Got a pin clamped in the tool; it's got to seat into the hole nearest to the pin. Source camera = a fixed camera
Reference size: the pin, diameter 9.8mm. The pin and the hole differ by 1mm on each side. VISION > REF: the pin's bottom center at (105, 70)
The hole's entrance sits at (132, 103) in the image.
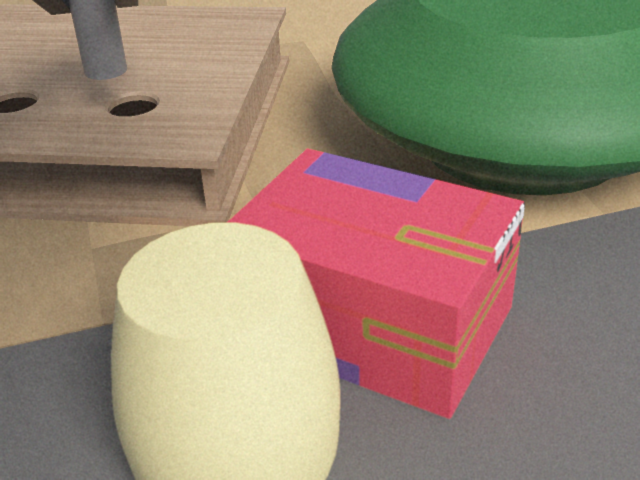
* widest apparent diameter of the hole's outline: 50 px
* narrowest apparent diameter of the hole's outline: 22 px
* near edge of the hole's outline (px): (134, 114)
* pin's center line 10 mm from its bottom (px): (97, 29)
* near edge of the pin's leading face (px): (107, 79)
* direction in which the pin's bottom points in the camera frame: [0.03, 0.80, 0.60]
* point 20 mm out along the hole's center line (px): (116, 24)
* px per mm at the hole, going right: 4.2
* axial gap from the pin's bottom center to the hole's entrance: 0.0103 m
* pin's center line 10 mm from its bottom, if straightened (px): (97, 29)
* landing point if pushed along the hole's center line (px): (114, 110)
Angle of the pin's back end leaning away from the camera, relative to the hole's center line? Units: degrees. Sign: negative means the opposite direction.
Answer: 0
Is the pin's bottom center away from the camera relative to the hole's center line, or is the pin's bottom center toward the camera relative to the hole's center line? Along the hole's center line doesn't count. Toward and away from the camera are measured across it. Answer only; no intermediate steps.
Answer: toward
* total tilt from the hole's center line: 0 degrees
